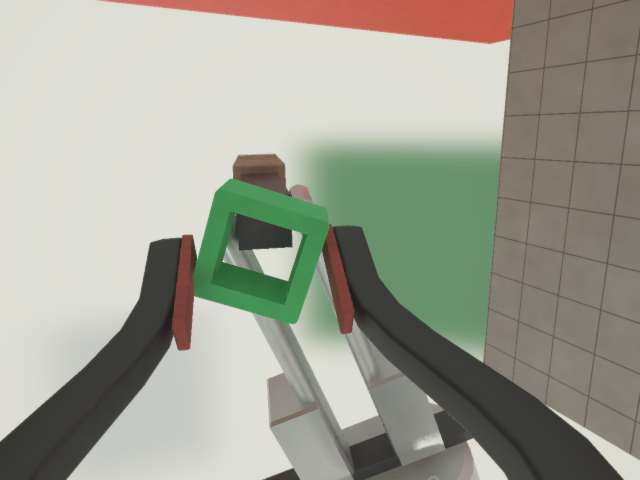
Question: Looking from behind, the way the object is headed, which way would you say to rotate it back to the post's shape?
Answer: Counterclockwise.
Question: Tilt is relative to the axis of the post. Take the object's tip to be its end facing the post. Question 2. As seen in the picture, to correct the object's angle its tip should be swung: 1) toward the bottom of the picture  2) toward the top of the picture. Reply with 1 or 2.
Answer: 1
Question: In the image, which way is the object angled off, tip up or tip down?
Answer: Tip up
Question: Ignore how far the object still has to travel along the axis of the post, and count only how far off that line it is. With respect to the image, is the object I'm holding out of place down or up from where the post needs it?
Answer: down
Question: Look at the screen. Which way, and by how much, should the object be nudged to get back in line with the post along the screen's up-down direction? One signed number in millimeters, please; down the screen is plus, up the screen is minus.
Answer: -4 mm
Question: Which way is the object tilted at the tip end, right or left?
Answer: Right
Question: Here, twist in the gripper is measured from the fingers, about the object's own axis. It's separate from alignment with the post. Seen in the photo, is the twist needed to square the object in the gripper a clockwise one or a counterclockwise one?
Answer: It's a counterclockwise twist.
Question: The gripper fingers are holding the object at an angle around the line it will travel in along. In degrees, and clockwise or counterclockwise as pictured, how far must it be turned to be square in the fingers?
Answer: 19.9 degrees, counterclockwise
